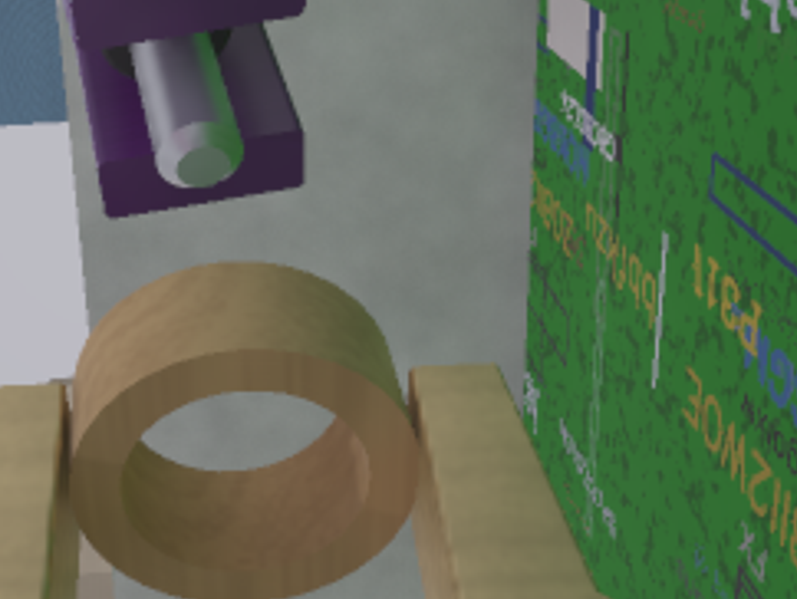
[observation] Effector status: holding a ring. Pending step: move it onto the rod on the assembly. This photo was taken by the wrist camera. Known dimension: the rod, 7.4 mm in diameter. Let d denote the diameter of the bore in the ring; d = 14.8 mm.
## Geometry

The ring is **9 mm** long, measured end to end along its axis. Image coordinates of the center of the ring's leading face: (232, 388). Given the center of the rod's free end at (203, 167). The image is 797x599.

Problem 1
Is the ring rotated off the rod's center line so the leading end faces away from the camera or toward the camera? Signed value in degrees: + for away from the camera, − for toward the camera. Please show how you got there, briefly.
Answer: Leading end at (232, 388)
10 mm back along its center line: (247, 502)
If it were straight, that would be at (265, 522)
The difference has a component of 19.8 px toward the camera
At about 8.96 px/mm, that's 19.8 / 8.96 = 2.2 mm
Its back end leans asin(2.2 / 10) = 13° that way, so its leading end points away from the camera
Final answer: 13
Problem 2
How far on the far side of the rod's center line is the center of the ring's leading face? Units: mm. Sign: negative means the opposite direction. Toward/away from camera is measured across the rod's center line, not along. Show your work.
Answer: Leading end at (232, 388), rod at (203, 167)
Gap along the axis ≈ 25.9 mm
Pushed straight on, it lands at (168, 132)
Its miss has a component of 42.7 px toward the camera
Scale that way ≈ 9.0 px/mm
Offset = 42.7 / 9.0 = 4.7 mm
Final answer: -4.7
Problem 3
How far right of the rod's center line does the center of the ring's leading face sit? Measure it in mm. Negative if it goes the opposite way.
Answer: -2.0
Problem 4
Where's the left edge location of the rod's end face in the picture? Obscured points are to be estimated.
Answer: (176, 174)
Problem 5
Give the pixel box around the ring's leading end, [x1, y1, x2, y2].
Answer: [72, 258, 391, 502]
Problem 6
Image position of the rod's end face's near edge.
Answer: (198, 147)
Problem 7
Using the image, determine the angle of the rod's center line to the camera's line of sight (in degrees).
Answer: 44 deg
